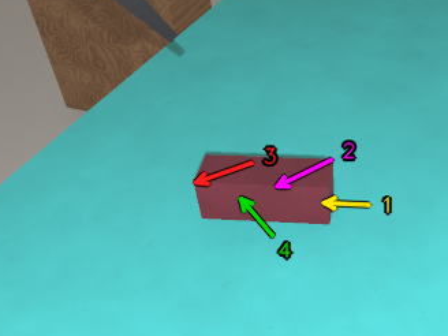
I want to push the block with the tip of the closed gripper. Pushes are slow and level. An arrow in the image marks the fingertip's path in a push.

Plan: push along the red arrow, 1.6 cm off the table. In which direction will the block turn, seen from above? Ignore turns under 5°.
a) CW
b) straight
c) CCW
c
